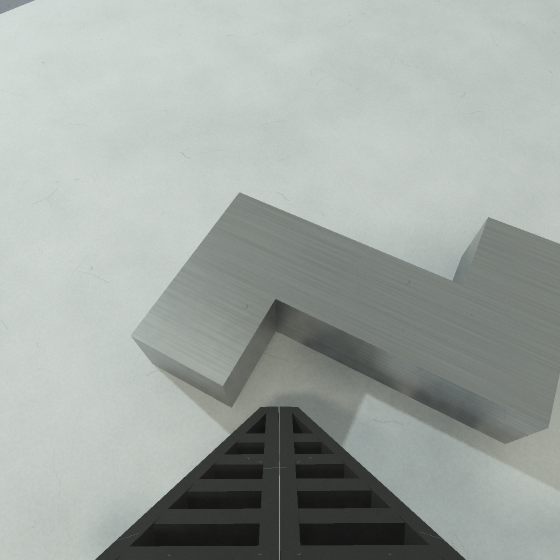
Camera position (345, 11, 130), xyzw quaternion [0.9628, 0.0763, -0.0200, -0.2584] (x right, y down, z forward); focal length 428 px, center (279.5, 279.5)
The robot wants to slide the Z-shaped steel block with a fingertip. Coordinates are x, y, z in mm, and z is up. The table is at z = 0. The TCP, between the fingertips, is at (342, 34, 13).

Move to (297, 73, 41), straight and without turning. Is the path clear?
No.

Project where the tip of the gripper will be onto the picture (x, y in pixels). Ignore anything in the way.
(134, 224)

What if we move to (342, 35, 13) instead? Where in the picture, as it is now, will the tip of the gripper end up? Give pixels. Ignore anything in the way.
(280, 420)

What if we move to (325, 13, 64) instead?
(135, 487)
